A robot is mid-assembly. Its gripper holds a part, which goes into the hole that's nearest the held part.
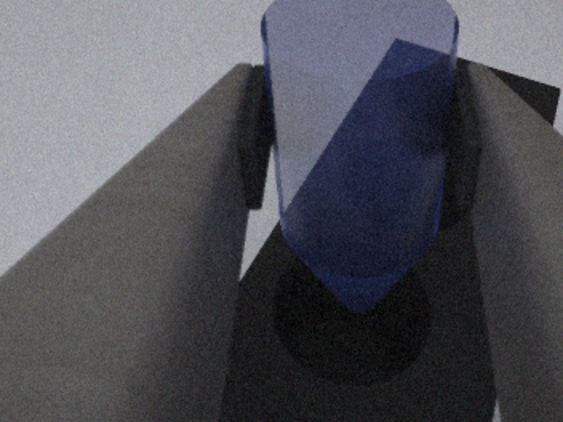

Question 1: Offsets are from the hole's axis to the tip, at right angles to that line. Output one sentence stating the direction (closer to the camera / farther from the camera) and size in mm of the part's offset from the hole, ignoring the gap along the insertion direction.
The part is 2 mm farther from the camera.

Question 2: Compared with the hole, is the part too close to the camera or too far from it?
Too far

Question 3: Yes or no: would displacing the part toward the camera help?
Yes

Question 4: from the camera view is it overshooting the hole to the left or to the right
to the right

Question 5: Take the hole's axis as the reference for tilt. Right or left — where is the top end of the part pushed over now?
It is pushed over to the left.

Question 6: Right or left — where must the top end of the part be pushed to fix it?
It must be pushed to the right.

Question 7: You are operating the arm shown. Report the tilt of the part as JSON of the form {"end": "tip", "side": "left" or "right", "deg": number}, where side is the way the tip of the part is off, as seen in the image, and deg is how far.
{"end": "tip", "side": "right", "deg": 6.8}
